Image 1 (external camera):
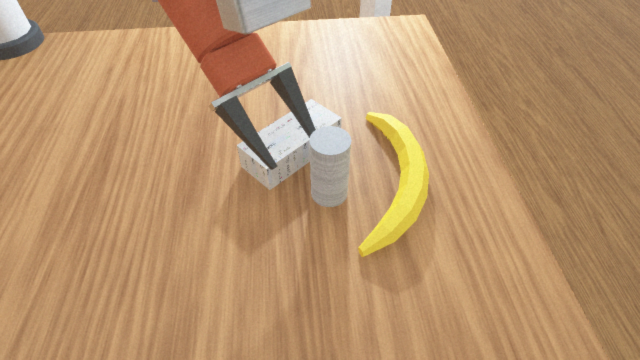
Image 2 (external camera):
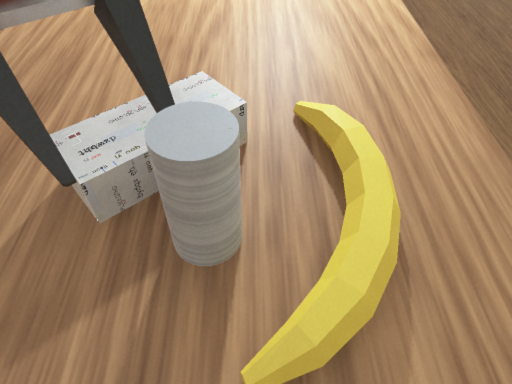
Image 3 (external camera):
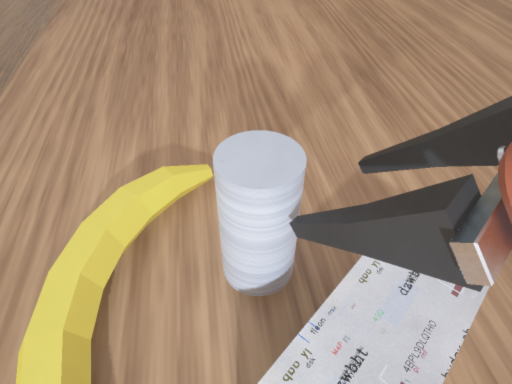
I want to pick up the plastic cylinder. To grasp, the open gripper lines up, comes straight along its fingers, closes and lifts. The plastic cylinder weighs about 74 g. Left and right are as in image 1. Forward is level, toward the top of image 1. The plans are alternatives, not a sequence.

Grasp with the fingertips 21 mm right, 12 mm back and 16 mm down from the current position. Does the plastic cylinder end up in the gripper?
No.

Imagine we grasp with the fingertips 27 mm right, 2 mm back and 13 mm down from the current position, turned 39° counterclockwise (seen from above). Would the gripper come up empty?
No

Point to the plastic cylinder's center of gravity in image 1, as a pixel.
[329, 168]
